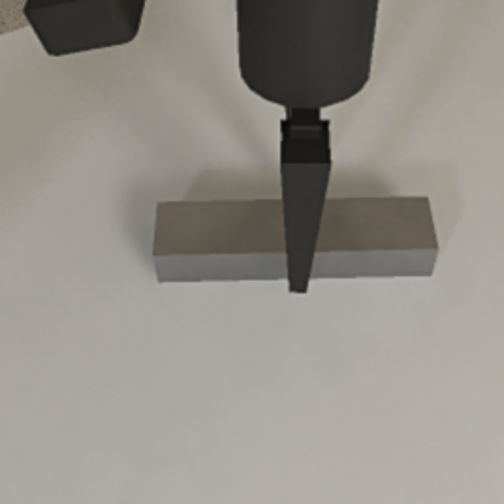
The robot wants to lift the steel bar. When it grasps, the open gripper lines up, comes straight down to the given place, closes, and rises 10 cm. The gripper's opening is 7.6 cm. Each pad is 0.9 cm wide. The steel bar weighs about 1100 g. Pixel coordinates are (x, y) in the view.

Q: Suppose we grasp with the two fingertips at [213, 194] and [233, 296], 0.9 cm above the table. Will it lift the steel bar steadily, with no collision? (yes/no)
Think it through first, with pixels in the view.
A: Way in: clear.
The fingers overlap it by 1.6 cm from their tips.
Width at the pads: 4.0 cm
Once gripped, the pads press on it about 10° from head-on.
Weight: about 1100 g
Center of mass: [294, 238], 4.1 cm horizontally from the middle of where it's gripped
That's more twist than the pads can resist.
Answer: no
